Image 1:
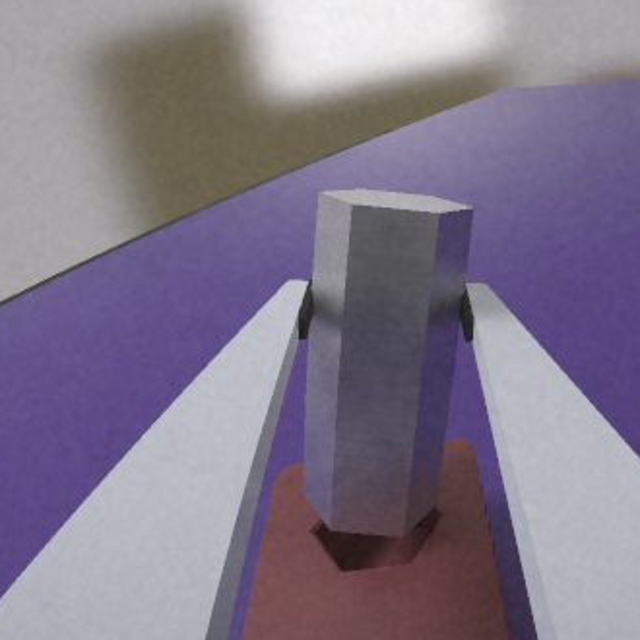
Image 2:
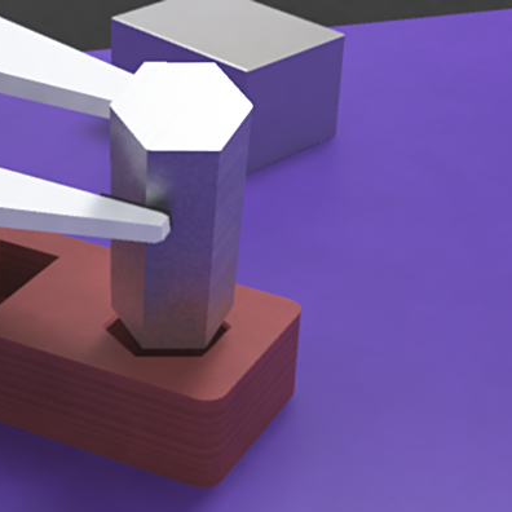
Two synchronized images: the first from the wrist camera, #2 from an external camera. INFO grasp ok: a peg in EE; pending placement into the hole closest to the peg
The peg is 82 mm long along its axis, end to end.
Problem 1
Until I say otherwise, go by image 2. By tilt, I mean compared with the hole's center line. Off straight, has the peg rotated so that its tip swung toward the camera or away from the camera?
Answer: Away from the camera
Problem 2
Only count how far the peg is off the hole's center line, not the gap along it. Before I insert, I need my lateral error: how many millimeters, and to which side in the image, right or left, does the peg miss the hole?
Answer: 1.4 mm, right
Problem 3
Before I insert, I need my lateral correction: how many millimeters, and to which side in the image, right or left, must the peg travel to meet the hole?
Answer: 1.4 mm, left
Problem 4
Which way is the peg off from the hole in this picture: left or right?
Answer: right
